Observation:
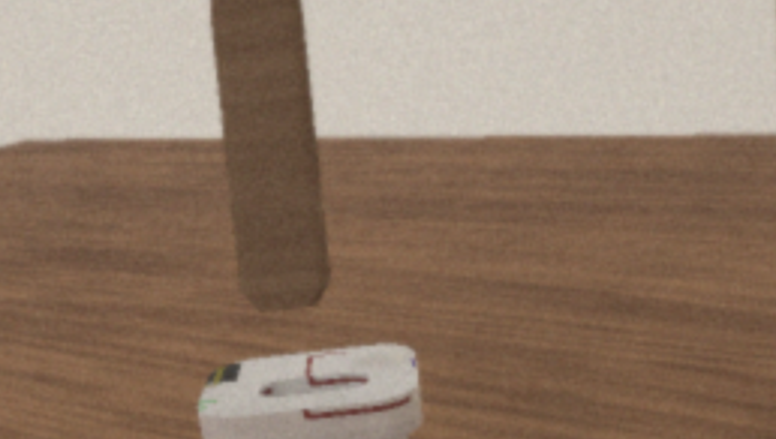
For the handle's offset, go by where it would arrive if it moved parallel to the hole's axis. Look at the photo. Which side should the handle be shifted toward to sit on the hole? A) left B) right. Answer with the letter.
B
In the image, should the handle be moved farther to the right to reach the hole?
Yes
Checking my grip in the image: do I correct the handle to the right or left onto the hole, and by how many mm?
Right, 2.7 mm
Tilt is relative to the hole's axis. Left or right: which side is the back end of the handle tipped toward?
Right
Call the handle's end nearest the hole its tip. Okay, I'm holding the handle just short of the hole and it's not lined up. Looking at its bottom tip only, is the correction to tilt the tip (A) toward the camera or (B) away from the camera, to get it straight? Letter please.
B
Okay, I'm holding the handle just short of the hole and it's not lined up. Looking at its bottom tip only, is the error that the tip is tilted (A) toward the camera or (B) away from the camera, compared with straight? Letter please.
A
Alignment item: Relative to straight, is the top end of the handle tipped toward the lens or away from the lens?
The top end is tipped 13° away from the lens.
